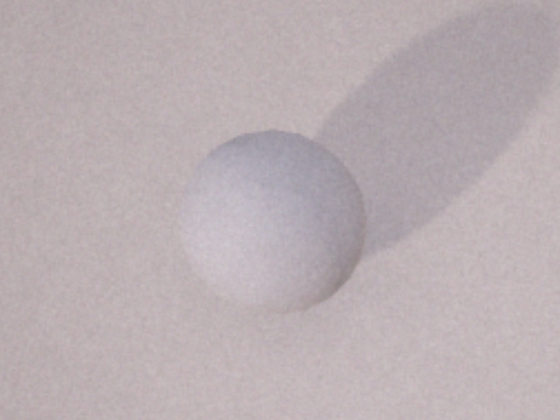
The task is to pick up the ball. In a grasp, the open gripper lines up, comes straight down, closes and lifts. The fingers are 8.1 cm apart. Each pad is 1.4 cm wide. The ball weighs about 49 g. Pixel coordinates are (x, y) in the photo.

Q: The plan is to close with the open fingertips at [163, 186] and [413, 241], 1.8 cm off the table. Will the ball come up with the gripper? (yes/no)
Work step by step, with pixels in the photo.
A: Way in: clear.
The fingers overlap it by 3.5 cm from their tips.
Width at the pads: 5.3 cm
Once gripped, the pads press on it head-on.
Weight: about 49 g
Center of mass: [276, 223], 0.6 cm horizontally from the middle of where it's gripped
The pads can hold that.
Answer: yes
